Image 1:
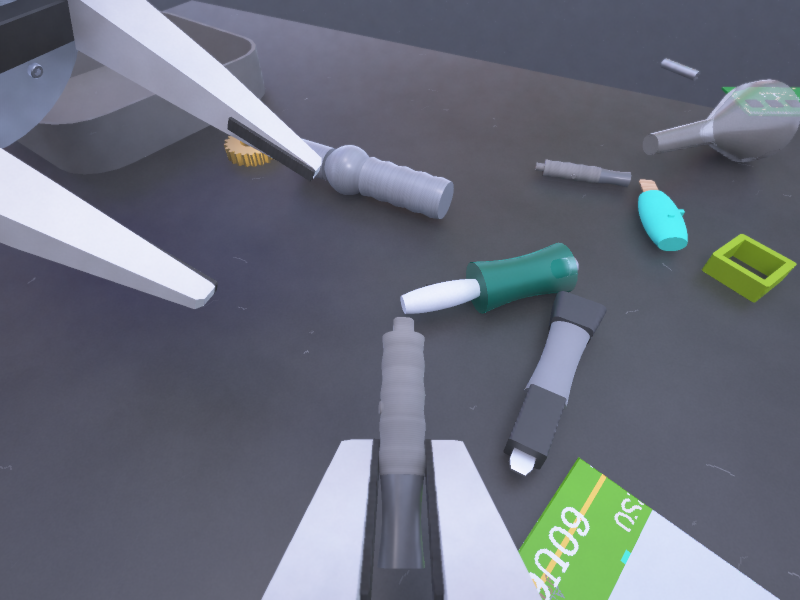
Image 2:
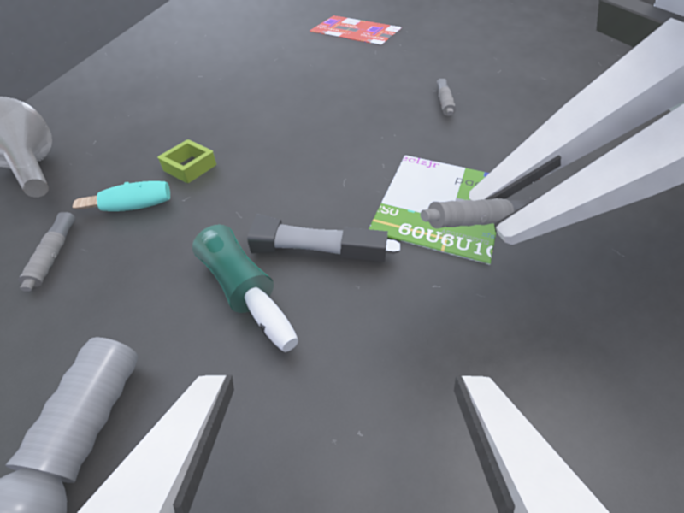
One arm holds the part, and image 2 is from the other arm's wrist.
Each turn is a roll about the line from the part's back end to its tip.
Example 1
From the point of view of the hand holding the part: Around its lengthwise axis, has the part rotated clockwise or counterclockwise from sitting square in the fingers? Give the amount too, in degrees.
clockwise, 12 deg
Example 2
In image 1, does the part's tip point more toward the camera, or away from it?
away
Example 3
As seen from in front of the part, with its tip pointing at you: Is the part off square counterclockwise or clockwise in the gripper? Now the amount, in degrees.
counterclockwise, 12 deg
